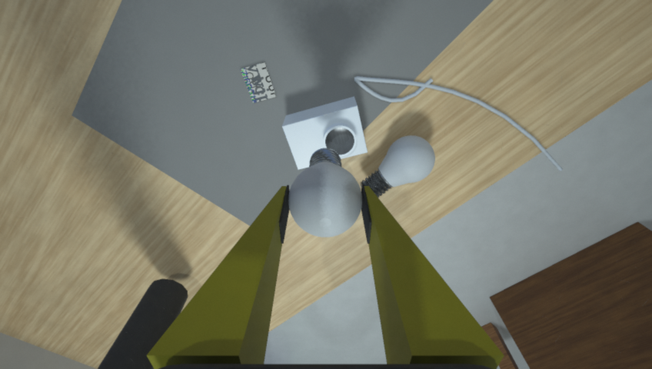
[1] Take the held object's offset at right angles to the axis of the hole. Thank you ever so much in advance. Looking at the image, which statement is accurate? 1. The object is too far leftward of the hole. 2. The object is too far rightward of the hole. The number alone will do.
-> 1
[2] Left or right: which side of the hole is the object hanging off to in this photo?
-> left
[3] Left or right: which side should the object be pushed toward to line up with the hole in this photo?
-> right
